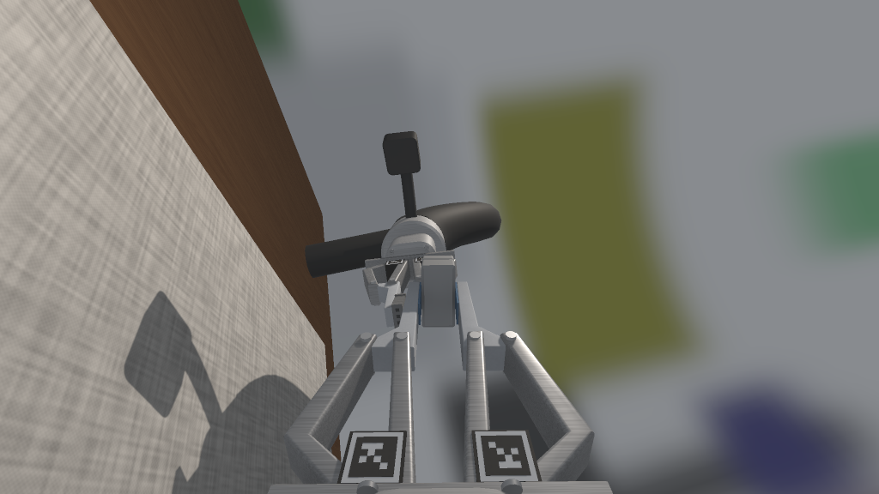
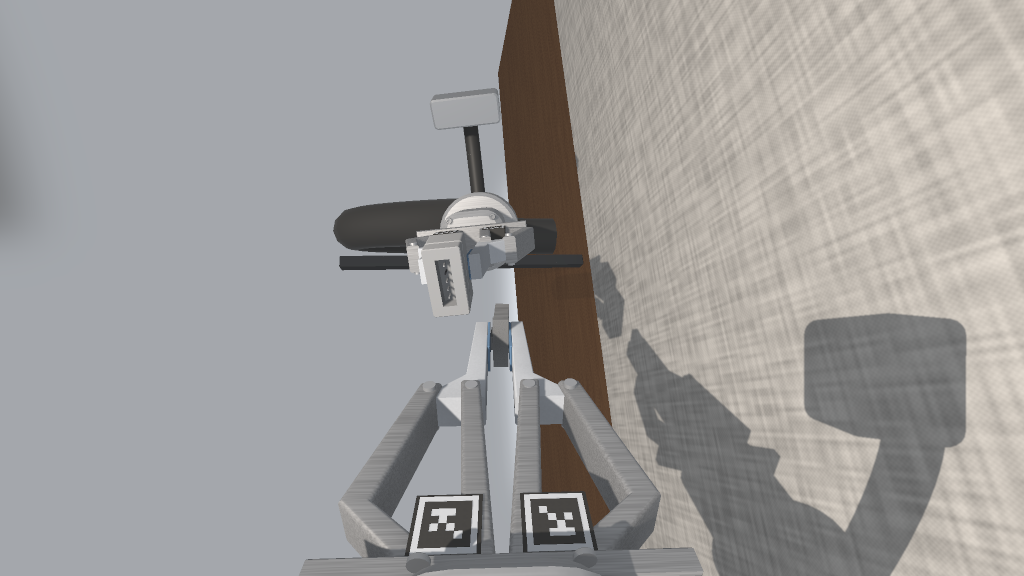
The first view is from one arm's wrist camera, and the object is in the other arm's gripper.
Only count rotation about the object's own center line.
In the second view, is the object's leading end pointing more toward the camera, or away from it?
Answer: away
